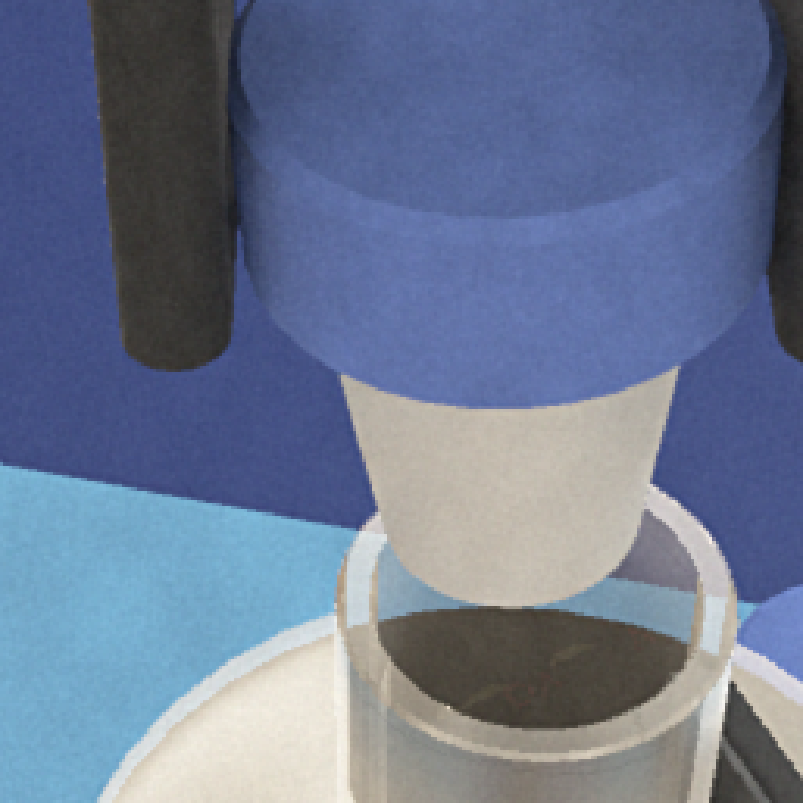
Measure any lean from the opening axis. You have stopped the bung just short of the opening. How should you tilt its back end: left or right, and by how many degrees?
Right, 3°
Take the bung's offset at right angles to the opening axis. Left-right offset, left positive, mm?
2 mm
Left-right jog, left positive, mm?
-2 mm
